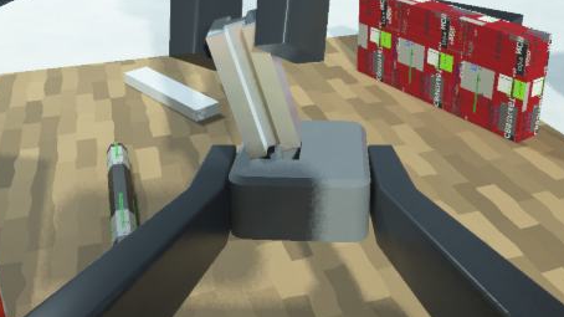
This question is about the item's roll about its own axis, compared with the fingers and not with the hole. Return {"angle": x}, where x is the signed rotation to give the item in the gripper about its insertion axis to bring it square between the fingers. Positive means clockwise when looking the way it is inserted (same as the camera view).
{"angle": 26.2}
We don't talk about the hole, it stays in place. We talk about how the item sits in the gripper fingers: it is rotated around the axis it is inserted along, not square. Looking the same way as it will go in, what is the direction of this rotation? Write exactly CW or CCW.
CCW
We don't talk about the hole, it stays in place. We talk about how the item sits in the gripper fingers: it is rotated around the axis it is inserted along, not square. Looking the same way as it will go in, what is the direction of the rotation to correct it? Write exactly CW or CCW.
CW
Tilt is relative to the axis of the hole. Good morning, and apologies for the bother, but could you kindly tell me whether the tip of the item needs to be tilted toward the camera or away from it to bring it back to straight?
Toward
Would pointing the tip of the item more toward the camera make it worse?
No
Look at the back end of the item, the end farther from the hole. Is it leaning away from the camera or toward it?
Toward it
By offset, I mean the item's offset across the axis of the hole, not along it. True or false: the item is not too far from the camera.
True
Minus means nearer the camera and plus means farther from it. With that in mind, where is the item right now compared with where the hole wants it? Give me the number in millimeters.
-27.5 mm
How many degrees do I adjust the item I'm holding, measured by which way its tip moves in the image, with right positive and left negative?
-16.0°
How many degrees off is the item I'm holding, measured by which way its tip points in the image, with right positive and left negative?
16.0°
